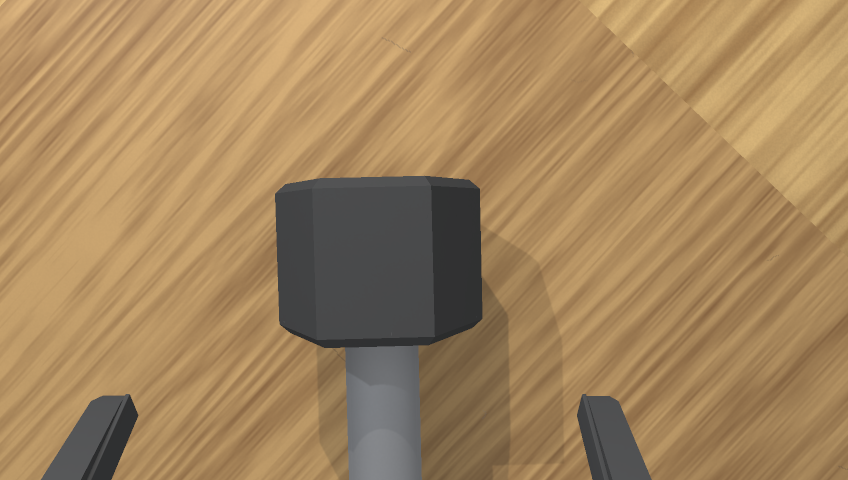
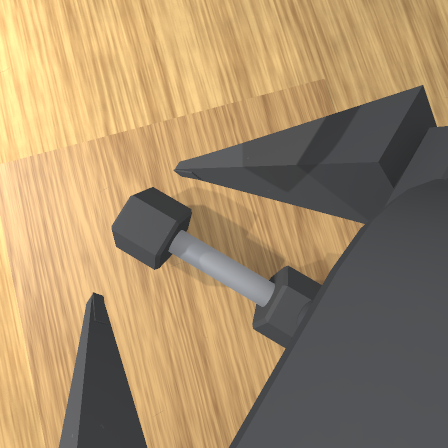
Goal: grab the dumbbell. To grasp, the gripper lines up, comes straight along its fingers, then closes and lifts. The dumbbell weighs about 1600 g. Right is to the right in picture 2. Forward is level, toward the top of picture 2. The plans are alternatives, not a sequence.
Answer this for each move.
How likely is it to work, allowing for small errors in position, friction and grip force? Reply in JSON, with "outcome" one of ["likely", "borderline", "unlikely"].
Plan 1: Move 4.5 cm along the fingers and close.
{"outcome": "unlikely"}
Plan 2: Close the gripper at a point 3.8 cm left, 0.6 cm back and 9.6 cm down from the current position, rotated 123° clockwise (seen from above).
{"outcome": "unlikely"}
